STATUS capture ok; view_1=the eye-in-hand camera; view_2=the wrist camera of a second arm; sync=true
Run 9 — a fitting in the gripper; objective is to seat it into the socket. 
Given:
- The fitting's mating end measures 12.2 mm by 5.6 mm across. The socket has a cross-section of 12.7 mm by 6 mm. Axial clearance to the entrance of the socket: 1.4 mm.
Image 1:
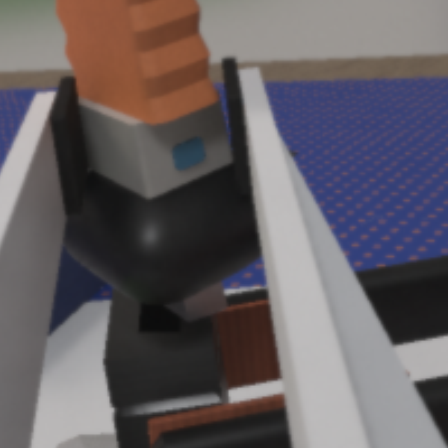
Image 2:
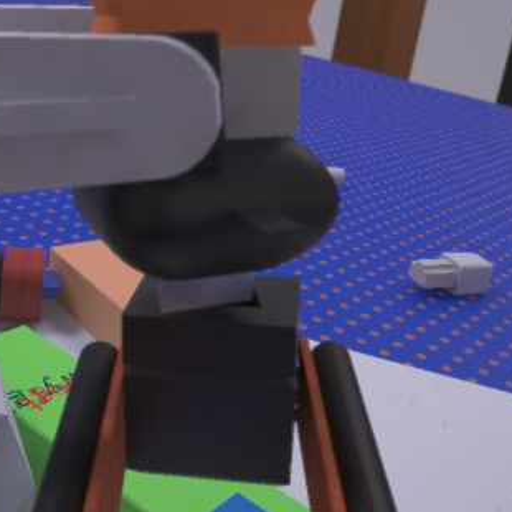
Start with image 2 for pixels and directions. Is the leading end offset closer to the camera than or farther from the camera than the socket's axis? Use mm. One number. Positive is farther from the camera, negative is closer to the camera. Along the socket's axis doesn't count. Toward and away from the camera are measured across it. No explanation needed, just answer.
-4

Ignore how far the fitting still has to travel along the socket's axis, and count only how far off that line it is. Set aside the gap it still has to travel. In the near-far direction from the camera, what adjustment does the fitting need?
Move it farther from the camera.

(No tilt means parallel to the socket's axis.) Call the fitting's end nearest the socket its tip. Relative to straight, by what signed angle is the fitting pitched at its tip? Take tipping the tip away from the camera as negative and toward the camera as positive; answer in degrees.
+3.0°

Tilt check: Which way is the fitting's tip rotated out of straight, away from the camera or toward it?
The tip is rotated 3.0° toward the camera.

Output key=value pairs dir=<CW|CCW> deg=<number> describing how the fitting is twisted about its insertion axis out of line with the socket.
dir=CCW deg=31.1

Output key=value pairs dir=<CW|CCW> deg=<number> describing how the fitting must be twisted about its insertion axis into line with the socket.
dir=CW deg=31.1

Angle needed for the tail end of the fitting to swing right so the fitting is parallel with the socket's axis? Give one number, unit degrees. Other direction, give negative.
-0.8

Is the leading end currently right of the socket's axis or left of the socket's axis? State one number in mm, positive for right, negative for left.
-2

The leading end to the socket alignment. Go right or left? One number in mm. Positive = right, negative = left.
2

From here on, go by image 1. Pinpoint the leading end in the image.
(188, 303)

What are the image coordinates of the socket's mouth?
(159, 311)

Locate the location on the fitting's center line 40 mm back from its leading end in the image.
(130, 37)

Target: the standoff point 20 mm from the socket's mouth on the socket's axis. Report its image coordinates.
(138, 182)

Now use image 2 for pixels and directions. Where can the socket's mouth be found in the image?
(216, 295)

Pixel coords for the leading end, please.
(199, 298)

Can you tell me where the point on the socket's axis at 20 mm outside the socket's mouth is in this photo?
(217, 147)

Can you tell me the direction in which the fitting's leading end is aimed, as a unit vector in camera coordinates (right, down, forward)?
[-0.02, 0.97, 0.23]

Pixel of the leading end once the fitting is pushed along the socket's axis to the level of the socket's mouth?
(199, 309)

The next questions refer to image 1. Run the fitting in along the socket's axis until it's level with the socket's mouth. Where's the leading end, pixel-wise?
(190, 312)

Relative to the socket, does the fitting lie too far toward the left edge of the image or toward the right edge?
It lies too far toward the right edge.

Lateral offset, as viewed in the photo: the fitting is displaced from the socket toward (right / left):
Right

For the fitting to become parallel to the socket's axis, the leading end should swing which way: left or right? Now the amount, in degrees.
left, 3.1°

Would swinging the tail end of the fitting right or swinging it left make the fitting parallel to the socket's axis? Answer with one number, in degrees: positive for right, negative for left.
3.1
